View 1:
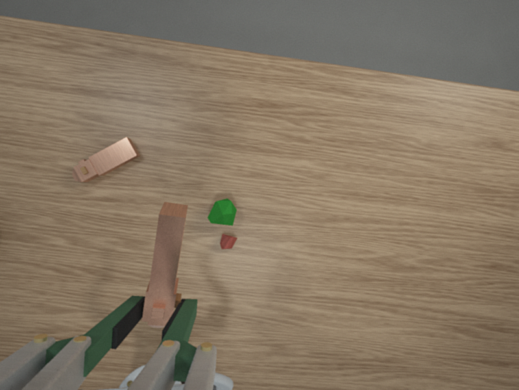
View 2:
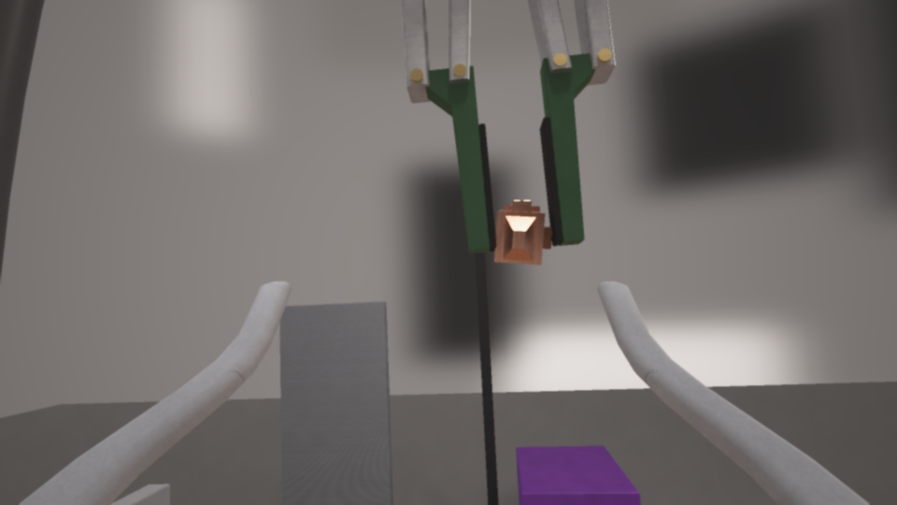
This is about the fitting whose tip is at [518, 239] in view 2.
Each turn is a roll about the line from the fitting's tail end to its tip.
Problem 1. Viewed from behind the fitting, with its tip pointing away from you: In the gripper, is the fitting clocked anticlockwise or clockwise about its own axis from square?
Anticlockwise

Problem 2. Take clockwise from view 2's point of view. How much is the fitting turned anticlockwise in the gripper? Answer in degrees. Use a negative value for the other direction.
-8

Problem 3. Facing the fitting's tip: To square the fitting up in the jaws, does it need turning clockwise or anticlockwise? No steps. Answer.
Anticlockwise

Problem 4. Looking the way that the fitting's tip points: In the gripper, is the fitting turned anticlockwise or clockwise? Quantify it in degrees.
8° anticlockwise
